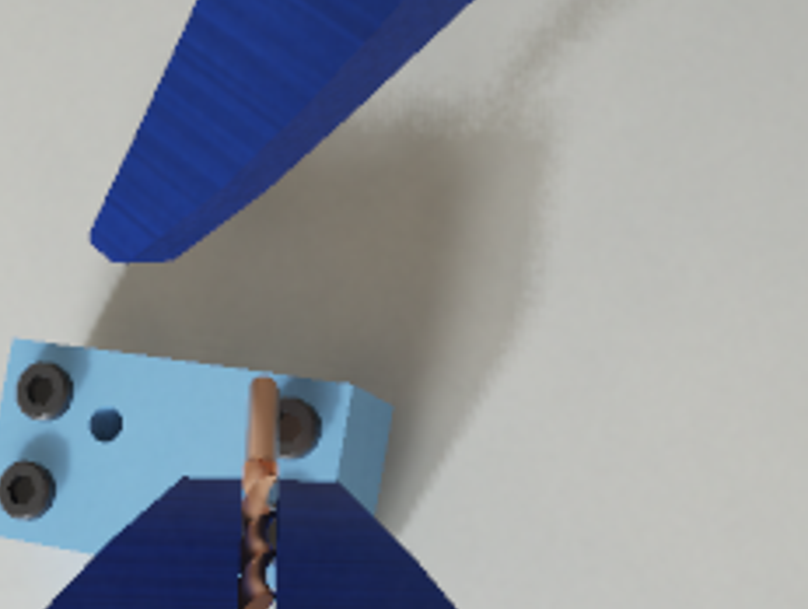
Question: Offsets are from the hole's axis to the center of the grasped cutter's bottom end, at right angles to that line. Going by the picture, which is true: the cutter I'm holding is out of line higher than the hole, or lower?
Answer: higher
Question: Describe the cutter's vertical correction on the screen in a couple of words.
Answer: Move it down
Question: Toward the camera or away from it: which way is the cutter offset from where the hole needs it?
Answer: Toward
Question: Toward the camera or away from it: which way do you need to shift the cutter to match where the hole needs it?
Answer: Away
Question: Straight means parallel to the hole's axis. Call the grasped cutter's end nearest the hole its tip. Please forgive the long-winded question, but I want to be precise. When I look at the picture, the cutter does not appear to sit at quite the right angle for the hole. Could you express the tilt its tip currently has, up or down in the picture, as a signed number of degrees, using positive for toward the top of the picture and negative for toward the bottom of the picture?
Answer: +20°
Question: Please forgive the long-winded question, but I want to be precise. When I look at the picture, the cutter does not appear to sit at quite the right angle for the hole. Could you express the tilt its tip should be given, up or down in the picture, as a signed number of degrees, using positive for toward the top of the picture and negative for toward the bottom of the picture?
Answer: -20°
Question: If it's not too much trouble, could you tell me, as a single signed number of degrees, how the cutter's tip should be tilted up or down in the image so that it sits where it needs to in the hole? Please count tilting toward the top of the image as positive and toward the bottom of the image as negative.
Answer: -20°
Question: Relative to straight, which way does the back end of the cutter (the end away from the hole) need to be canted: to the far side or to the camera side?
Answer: Far side
